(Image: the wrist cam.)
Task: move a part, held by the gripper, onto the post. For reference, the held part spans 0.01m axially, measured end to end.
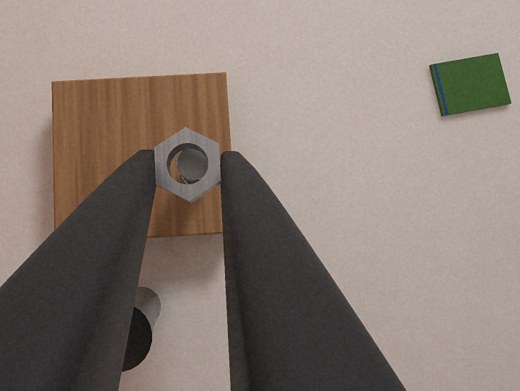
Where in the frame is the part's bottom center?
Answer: (189, 168)
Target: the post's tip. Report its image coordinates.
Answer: (194, 162)
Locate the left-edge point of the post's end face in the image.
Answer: (176, 162)
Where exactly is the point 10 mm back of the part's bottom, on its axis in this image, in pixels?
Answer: (187, 163)
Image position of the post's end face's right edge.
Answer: (212, 162)
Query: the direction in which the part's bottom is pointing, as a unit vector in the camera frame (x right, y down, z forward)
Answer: [0.02, 0.14, 0.99]
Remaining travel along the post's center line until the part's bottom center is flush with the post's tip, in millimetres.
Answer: Unclear from nearly end-on: roughly 0 to 8 mm. A side view would help.
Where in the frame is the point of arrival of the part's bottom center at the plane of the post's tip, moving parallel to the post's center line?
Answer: (189, 169)
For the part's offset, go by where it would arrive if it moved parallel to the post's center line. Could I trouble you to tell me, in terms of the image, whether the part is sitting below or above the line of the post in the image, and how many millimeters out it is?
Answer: Below, 2 mm
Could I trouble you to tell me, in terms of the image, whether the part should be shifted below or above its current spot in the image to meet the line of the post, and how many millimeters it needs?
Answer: Above, 2 mm
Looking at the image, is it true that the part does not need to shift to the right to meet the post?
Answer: No
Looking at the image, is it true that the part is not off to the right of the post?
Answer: Yes
